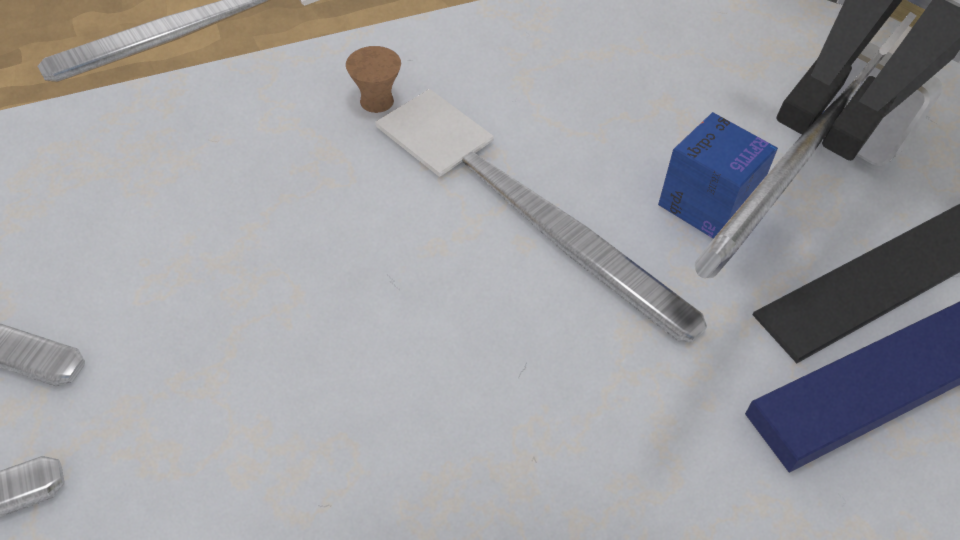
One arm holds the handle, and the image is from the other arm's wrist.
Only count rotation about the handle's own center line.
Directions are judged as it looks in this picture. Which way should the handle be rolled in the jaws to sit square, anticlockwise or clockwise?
Anticlockwise
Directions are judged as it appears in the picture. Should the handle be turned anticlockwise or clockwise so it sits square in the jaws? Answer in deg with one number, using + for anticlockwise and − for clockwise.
+8
